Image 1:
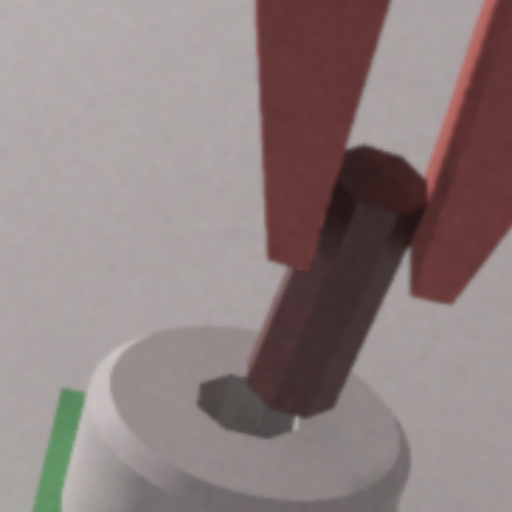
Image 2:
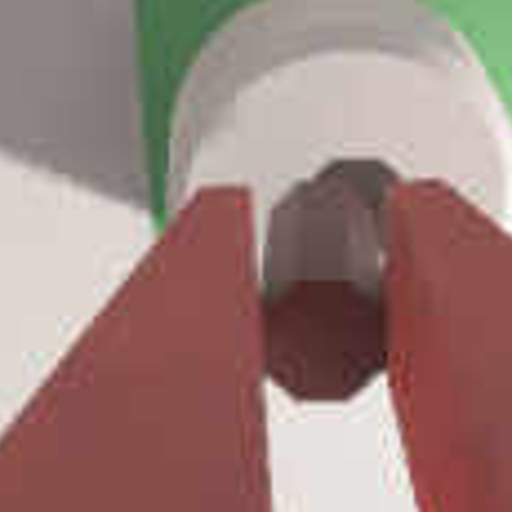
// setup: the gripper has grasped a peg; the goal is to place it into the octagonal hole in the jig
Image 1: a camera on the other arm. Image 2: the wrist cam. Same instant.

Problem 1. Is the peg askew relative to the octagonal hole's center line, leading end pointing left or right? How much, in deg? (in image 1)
5.1 degrees left
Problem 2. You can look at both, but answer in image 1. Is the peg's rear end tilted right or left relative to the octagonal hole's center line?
right
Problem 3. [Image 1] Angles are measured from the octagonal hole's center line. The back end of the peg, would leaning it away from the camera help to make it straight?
Yes
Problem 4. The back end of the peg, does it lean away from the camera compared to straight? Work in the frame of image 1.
No
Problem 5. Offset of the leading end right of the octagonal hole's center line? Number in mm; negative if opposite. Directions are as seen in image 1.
+4
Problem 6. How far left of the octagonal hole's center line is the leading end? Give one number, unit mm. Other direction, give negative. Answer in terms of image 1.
-4
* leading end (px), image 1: [291, 383]
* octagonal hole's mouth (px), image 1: [248, 405]
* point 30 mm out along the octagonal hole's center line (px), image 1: [318, 169]
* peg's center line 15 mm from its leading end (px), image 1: [335, 283]
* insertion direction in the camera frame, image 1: [-0.30, 0.83, 0.48]
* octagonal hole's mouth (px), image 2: [354, 210]
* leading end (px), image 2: [321, 229]
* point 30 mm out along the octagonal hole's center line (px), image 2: [390, 371]
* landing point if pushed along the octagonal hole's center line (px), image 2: [318, 211]
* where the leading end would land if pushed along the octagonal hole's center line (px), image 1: [281, 413]
